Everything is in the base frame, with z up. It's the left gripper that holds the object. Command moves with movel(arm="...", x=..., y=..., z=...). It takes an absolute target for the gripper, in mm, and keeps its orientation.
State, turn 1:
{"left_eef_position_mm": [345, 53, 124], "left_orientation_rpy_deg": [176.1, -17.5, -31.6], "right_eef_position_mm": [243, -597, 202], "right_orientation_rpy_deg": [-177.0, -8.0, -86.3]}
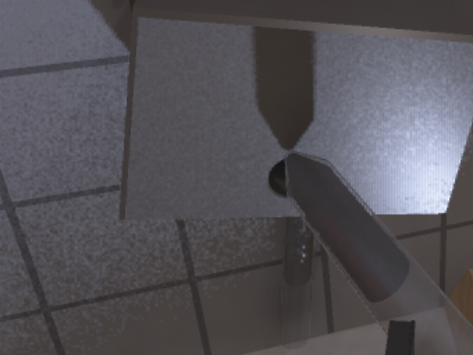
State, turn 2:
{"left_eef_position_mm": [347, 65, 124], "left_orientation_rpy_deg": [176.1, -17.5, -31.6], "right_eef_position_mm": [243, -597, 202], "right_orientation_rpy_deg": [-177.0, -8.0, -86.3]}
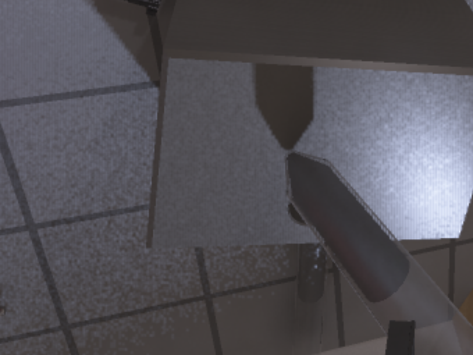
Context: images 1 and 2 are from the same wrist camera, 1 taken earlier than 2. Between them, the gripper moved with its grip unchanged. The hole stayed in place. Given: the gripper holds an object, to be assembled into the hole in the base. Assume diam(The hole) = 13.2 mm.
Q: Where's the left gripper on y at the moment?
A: 65
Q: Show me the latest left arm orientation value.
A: [176.1, -17.5, -31.6]
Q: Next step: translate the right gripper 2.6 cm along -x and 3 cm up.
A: movel(arm="right", x=217, y=-597, z=232)
